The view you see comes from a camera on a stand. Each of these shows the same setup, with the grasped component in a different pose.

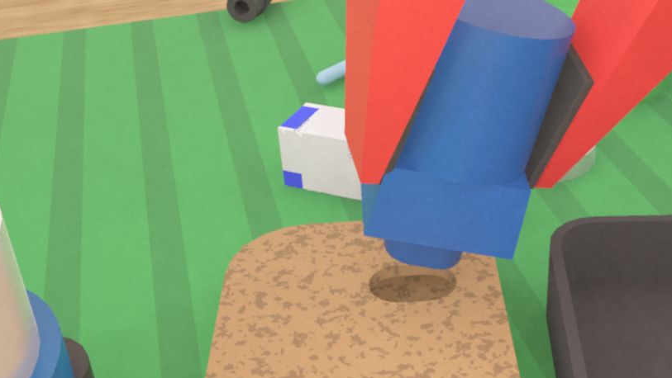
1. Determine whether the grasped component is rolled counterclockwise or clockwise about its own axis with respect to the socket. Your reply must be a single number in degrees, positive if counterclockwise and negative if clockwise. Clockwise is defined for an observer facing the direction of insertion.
+1.5
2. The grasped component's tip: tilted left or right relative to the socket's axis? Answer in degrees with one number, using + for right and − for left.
-15.9
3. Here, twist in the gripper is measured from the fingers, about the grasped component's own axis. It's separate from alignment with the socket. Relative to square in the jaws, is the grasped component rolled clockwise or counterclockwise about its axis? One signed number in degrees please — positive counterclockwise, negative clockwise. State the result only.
-15.4
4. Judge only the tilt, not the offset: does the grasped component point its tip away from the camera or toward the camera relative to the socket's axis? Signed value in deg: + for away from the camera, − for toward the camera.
-0.2

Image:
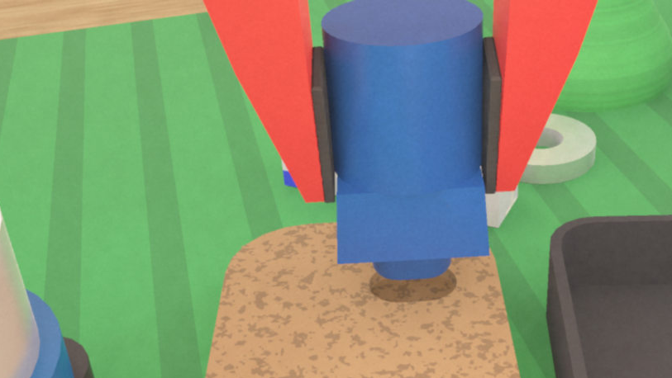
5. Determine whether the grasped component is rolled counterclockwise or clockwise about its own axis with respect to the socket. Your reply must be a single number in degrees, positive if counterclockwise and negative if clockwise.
0.0
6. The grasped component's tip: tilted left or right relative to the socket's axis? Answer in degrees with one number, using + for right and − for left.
0.0
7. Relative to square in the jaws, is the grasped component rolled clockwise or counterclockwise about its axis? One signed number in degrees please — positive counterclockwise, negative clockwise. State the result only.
0.0
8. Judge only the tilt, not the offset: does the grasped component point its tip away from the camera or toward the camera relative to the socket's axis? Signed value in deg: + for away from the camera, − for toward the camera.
0.0

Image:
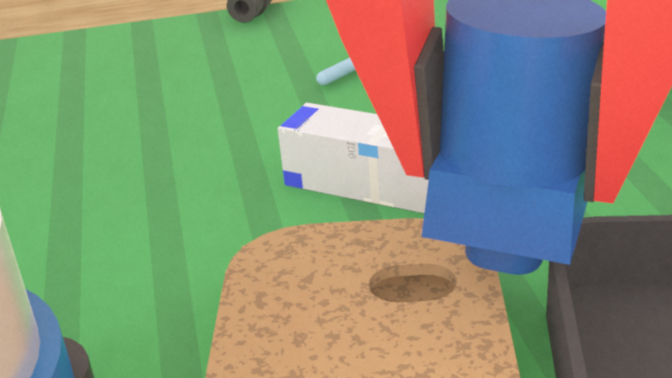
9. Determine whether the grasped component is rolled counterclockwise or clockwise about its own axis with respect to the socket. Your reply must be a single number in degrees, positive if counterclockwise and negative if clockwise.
-19.5
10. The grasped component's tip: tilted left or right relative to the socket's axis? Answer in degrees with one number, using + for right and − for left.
-3.2
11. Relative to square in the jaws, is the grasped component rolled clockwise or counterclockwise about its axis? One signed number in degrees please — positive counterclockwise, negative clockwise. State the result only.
0.0
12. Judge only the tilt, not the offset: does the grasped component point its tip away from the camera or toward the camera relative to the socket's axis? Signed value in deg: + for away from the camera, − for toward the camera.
-0.4

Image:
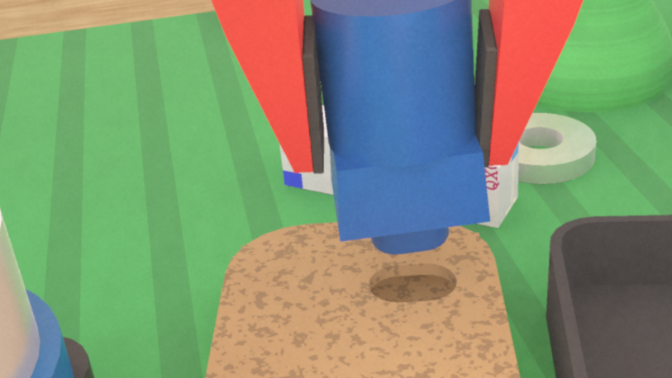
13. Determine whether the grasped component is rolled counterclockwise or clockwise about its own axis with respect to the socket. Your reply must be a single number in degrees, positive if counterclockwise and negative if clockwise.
+5.3
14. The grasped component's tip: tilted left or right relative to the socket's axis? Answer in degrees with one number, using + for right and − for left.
+1.8
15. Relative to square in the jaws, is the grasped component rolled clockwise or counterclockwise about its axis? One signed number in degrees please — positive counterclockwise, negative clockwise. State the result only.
+5.3
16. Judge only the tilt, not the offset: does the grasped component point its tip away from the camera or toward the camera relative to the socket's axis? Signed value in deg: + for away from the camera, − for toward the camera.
+0.3

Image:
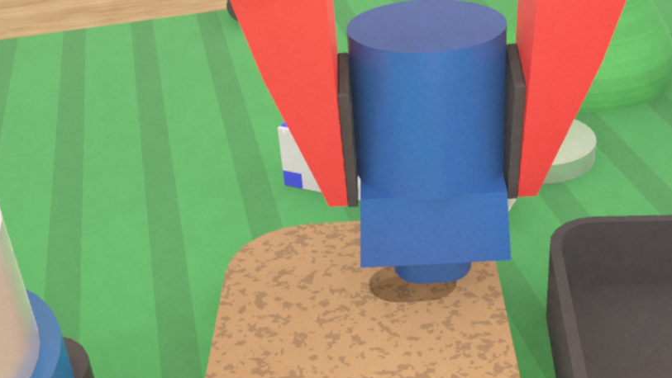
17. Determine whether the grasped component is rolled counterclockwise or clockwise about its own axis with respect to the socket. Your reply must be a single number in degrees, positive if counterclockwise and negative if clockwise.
-0.3
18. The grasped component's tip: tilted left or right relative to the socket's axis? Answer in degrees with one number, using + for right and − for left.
0.0
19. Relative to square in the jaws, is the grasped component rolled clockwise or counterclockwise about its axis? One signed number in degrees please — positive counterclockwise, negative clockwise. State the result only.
0.0
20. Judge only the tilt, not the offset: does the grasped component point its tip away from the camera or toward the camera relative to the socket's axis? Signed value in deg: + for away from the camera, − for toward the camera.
0.0

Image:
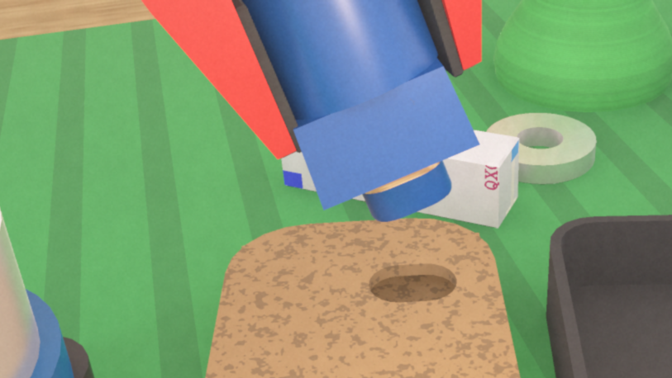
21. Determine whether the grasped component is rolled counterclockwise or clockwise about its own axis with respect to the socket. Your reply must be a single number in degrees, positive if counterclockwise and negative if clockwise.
+6.9
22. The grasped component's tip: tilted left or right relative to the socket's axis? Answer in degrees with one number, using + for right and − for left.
+19.3
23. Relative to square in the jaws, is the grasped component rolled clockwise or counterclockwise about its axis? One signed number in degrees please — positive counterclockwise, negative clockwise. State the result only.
-10.4
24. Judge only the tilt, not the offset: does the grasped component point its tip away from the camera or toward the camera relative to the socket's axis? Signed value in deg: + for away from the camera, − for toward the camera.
-9.6

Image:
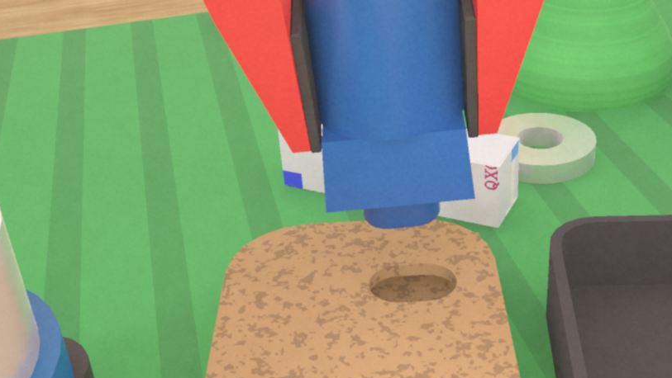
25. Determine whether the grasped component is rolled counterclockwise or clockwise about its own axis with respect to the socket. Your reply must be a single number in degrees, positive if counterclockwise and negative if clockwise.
0.0
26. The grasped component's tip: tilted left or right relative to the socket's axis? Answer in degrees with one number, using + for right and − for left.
+2.6
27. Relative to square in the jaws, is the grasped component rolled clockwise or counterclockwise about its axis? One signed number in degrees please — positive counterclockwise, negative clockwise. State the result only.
0.0
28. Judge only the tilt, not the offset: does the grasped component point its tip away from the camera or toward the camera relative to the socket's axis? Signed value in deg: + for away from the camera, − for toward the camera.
-0.1

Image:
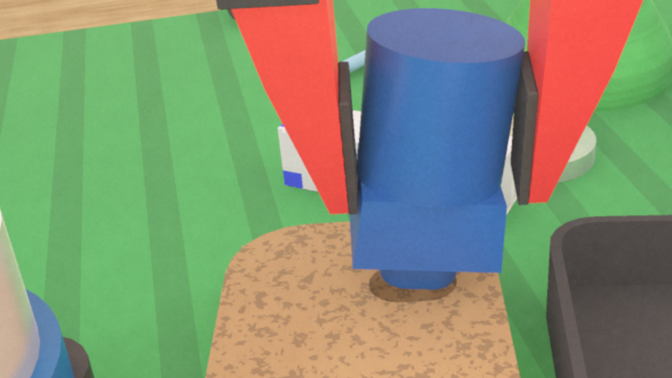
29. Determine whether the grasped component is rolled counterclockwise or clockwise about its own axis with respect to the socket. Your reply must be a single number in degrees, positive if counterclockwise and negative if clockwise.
+2.0
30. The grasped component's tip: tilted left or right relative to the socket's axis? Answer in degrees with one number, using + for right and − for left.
-7.3
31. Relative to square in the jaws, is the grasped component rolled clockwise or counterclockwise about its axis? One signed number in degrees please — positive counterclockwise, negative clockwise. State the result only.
+2.0
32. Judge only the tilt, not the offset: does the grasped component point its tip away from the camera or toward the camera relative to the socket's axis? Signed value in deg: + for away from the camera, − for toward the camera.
-0.1
